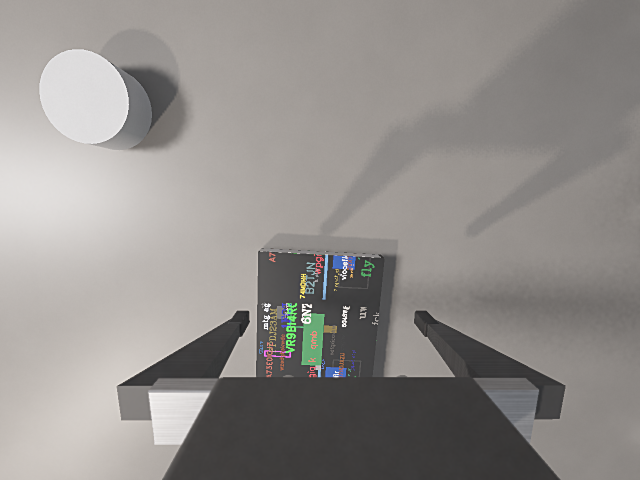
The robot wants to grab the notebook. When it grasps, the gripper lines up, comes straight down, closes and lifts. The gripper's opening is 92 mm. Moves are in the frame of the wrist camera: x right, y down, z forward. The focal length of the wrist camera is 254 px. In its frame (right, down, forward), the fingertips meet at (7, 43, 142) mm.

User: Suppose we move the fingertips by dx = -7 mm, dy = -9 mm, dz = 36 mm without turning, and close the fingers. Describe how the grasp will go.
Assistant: It's held firmly, and lifts cleanly.
